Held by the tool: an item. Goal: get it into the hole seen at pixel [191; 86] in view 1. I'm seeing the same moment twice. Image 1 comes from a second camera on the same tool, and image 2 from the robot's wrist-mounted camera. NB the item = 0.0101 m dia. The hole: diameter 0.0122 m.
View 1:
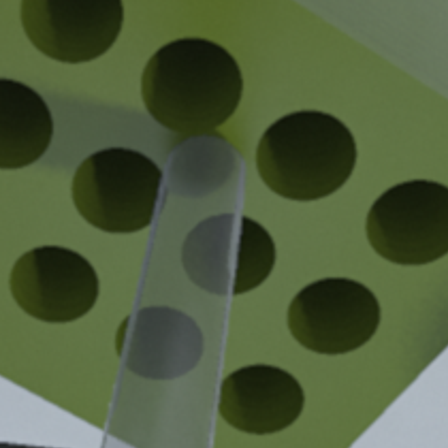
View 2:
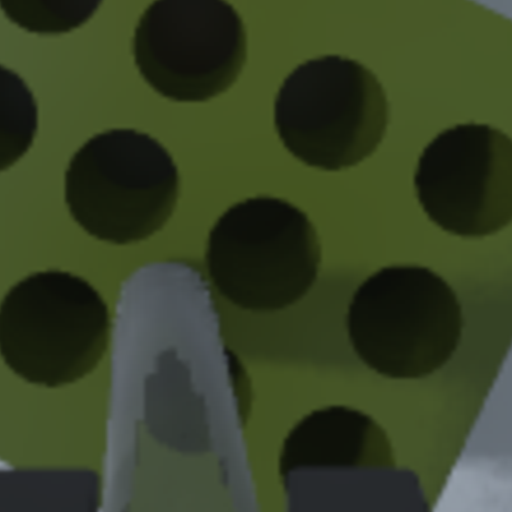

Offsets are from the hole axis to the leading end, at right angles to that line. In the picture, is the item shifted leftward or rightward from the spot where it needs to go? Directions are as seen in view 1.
It's shifted rightward.

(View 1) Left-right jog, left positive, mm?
2.7 mm

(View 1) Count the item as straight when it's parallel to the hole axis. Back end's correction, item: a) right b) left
a

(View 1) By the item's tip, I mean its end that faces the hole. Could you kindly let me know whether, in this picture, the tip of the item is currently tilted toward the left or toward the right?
The tip is tilted toward the right.

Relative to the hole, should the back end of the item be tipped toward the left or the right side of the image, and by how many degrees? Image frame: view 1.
Toward the right side, 2 degrees

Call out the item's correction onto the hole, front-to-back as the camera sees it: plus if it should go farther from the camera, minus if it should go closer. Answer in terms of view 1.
-9.8 mm
